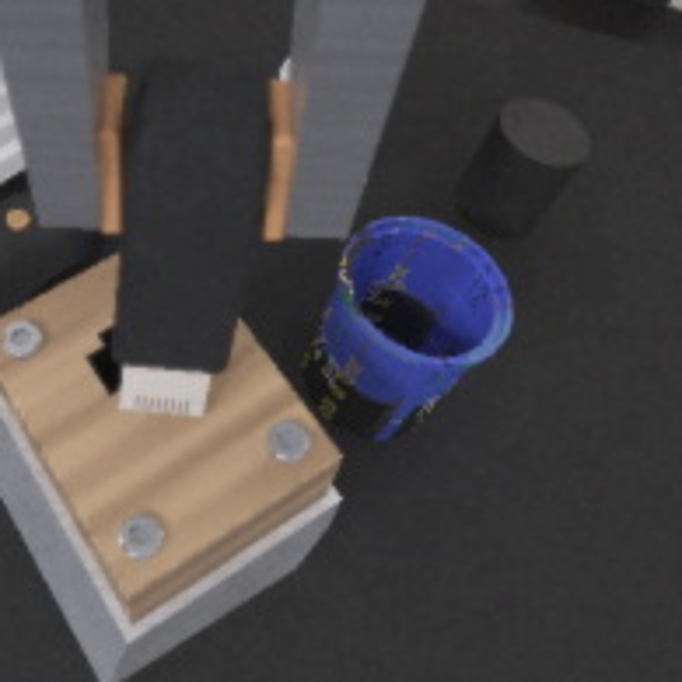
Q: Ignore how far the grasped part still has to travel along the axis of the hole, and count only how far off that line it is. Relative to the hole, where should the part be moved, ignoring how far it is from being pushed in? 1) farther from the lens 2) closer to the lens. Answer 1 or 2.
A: 1

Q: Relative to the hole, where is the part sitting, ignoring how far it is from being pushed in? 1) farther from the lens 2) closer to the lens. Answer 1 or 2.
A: 2

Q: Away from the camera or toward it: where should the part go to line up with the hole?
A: Away from it

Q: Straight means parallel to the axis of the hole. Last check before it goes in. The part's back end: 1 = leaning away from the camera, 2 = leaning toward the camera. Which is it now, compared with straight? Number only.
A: 1

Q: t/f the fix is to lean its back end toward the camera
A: true

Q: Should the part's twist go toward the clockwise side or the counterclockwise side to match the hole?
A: counterclockwise

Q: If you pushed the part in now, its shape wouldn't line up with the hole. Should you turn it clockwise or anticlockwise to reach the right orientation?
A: Turn it anticlockwise.

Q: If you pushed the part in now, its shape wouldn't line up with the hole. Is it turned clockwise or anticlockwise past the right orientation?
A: It's turned clockwise past it.

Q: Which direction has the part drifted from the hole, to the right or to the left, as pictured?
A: It has drifted to the right.

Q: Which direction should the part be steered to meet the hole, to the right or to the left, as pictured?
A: It should be steered to the left.

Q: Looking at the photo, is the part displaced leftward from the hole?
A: No

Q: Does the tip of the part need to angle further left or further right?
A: Further right

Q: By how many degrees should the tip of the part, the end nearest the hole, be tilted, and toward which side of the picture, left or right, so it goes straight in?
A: 6° to the right
